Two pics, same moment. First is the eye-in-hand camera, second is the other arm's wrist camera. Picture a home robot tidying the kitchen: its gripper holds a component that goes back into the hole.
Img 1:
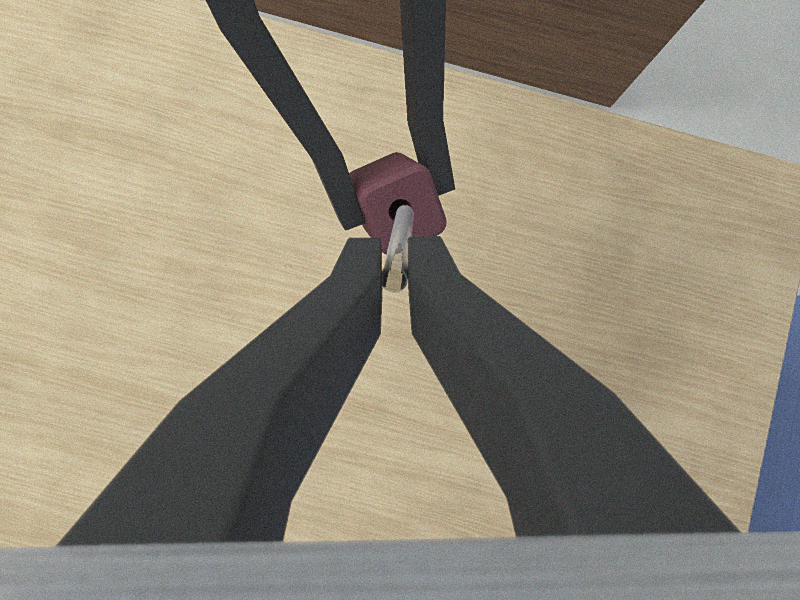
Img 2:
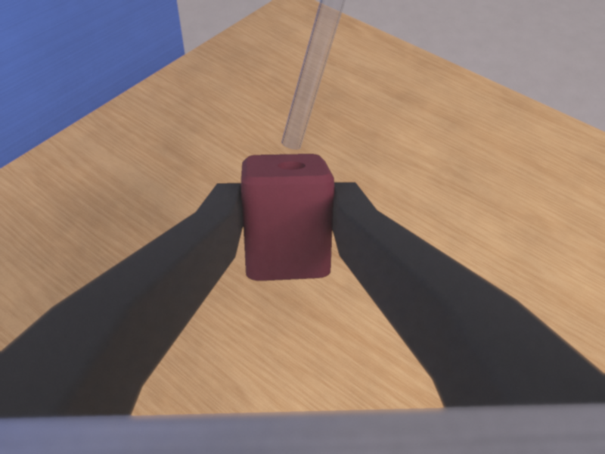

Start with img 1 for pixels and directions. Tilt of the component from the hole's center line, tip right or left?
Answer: Right
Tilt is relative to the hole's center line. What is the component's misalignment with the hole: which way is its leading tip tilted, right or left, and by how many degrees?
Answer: Right, 17 degrees
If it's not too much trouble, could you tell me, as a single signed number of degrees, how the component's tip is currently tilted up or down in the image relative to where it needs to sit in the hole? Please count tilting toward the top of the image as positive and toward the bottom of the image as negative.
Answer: -2°
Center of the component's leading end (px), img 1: (405, 214)
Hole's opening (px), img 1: (400, 210)
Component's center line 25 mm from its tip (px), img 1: (402, 228)
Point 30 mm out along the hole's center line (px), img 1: (422, 231)
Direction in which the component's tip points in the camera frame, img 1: [0.04, -0.34, 0.94]
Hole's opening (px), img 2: (291, 165)
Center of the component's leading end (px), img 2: (290, 144)
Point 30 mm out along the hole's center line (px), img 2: (291, 70)
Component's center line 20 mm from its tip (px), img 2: (308, 84)
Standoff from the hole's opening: 7.0 mm
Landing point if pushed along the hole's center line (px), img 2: (291, 165)
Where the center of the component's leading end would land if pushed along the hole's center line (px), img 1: (400, 209)
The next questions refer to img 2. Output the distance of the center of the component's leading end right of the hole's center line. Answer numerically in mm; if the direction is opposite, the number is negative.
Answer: -0.2
